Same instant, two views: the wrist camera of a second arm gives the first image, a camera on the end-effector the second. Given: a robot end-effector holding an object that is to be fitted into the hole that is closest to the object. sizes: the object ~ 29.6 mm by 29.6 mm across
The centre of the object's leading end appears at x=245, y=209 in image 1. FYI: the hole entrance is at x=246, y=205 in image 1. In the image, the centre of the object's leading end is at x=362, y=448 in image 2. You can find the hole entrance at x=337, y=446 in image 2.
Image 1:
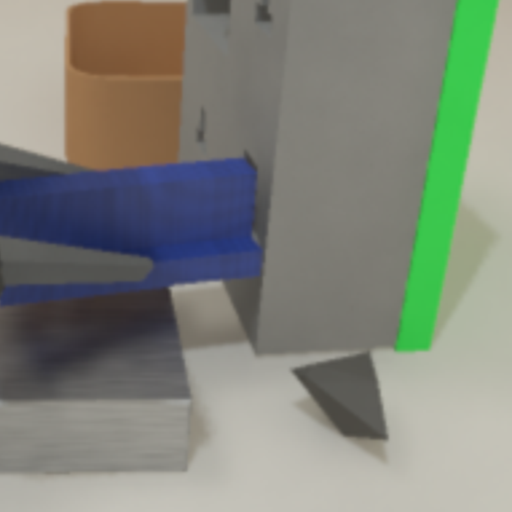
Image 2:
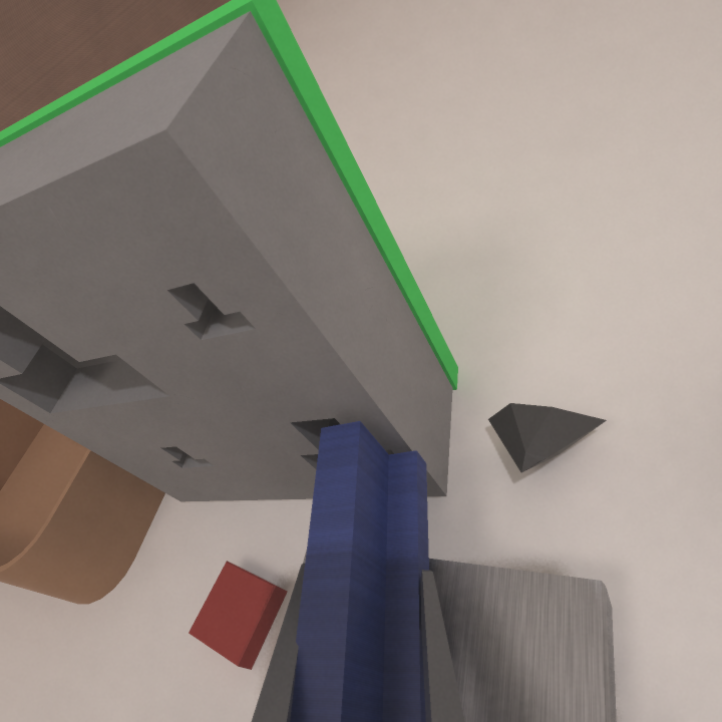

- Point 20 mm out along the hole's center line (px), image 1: x=184, y=207
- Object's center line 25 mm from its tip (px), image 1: x=166, y=217
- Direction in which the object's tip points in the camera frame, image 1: [0.98, -0.09, 0.19]
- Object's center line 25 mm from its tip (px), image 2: x=357, y=533
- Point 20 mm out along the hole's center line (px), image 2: x=325, y=508
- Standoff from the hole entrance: 3.8 mm
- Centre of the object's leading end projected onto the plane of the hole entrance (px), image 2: x=364, y=437
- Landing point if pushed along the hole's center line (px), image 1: x=257, y=208
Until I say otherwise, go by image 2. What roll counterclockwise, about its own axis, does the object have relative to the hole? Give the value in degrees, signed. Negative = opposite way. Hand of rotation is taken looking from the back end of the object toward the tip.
-1
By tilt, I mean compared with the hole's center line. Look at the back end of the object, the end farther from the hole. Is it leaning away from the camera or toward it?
Toward it
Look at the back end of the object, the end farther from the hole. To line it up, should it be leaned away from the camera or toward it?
Away
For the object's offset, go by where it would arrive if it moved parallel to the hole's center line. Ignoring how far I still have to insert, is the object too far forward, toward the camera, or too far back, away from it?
It's too far forward.
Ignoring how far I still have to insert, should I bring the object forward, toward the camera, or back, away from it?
I should bring it back.
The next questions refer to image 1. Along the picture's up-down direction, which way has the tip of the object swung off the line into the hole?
Upward
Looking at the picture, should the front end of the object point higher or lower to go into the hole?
lower
